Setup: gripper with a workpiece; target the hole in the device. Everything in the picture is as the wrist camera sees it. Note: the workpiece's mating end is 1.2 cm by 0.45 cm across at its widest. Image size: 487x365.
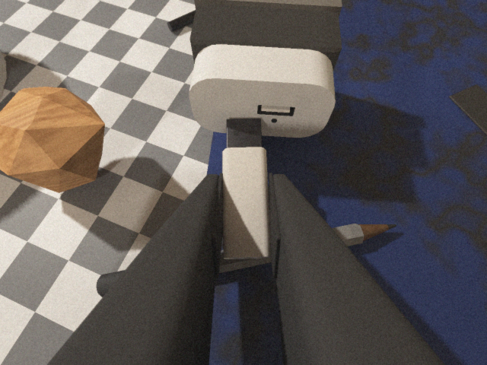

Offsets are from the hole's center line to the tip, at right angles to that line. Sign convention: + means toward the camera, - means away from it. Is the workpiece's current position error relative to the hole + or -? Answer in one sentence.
The error is -.

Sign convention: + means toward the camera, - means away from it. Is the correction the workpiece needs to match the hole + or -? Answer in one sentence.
The correction is +.

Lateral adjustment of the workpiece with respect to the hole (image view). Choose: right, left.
Right

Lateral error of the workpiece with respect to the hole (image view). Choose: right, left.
Left

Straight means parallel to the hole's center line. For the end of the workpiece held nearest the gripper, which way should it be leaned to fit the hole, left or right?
left

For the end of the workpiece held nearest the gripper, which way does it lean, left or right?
right

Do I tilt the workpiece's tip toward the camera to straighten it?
No.

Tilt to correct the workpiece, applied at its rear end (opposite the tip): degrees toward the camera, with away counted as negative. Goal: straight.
7°

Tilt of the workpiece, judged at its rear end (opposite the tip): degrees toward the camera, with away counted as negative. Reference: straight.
-7°
